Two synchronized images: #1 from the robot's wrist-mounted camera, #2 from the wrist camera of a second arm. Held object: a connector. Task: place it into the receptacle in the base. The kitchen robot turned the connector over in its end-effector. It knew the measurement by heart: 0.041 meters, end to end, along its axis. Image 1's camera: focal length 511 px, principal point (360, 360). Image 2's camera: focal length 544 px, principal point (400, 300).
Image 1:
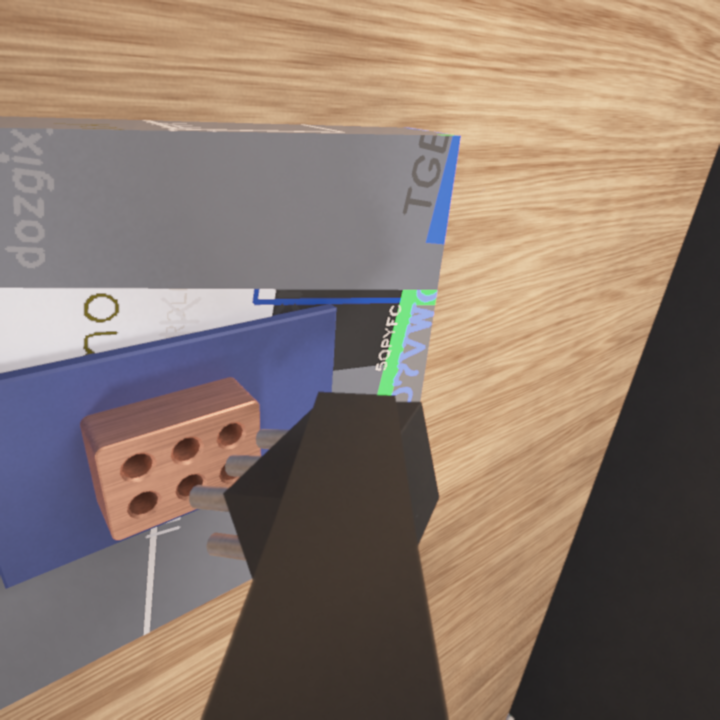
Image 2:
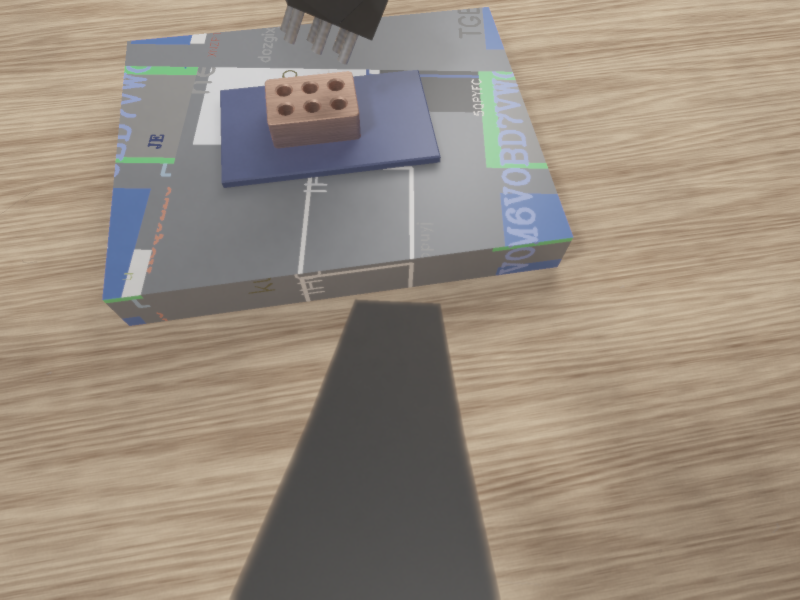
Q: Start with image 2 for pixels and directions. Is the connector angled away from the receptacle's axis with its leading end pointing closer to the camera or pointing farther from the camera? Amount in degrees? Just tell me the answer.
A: closer, 20 degrees
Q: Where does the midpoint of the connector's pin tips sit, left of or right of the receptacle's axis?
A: right
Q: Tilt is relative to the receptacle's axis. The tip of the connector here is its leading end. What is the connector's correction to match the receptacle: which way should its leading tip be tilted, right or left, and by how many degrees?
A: Right, 29 degrees
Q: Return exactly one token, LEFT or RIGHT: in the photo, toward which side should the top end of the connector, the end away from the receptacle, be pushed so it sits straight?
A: LEFT
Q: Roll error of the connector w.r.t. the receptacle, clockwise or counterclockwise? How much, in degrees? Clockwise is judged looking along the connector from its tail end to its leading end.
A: counterclockwise, 3 degrees
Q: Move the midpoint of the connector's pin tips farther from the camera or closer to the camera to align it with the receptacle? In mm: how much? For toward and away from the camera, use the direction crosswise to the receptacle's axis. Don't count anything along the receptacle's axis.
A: closer, 6.9 mm
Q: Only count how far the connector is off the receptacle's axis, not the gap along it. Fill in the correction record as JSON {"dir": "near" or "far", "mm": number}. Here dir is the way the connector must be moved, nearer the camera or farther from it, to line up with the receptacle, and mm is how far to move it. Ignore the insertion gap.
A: {"dir": "near", "mm": 6.9}
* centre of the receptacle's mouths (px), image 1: (189, 469)
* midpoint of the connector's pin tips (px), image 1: (239, 487)
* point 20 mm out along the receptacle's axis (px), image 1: (222, 517)
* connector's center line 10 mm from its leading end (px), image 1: (275, 490)
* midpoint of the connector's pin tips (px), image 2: (313, 46)
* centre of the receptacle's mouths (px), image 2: (311, 96)
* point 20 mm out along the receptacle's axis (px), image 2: (304, 59)
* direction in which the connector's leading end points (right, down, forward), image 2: [-0.43, 0.72, 0.55]
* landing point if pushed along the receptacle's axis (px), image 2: (319, 84)
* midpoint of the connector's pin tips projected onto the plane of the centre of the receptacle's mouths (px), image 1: (204, 441)
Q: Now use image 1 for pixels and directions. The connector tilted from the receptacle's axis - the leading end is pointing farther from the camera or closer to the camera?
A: farther
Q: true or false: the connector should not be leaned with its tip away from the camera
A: true
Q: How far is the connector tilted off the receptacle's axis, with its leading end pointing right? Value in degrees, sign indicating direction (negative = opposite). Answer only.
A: -34
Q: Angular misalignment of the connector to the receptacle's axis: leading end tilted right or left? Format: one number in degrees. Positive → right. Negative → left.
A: -34
